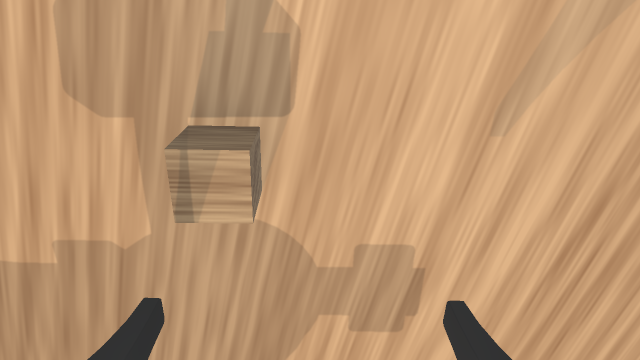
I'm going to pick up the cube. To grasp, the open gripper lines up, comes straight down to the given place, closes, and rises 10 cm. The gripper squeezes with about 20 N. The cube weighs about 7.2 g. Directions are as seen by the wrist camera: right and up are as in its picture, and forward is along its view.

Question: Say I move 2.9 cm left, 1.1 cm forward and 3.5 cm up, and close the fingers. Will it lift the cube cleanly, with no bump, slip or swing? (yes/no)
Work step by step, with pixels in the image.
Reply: Open fingertips: (83, 185) and (342, 189)
Their height above the table: 1.3 cm
Way in: clear.
The fingers overlap it by 1.0 cm from their tips.
Width at the pads: 2.2 cm
Once gripped, the pads press on it head-on.
Weight: about 7.2 g
Center of mass: (219, 172), 0.5 cm horizontally from the middle of where it's gripped
The pads can hold that.
Answer: yes
